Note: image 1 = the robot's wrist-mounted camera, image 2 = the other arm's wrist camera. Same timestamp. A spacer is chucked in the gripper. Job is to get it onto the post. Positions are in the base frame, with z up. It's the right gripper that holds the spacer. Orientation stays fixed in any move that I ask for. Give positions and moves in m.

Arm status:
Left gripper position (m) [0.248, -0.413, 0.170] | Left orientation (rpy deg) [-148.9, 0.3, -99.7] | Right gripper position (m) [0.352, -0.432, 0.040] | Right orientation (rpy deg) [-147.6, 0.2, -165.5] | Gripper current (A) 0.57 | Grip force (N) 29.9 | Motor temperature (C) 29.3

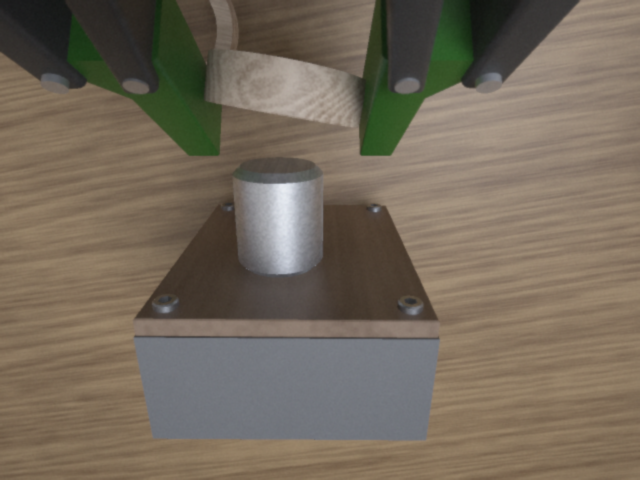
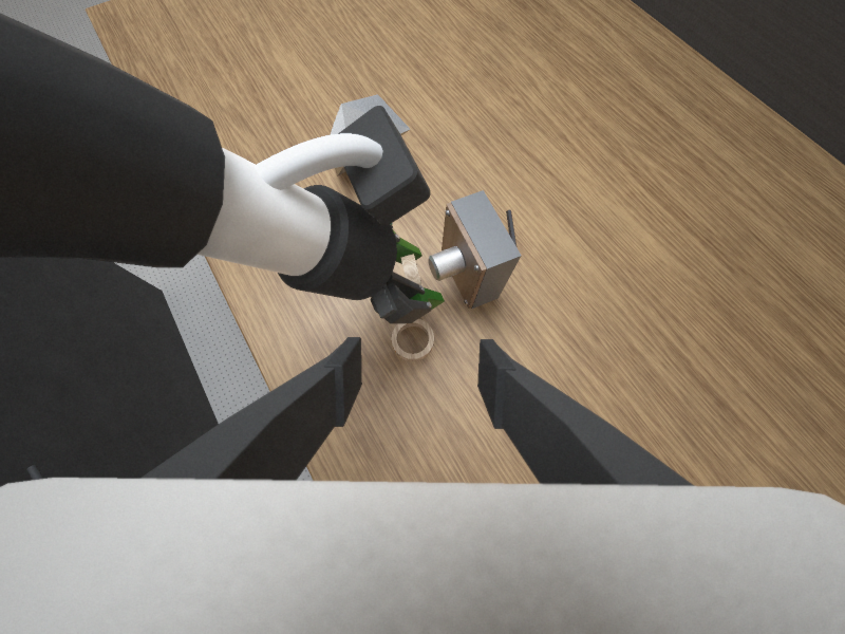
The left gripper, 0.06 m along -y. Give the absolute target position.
[0.248, -0.473, 0.170]
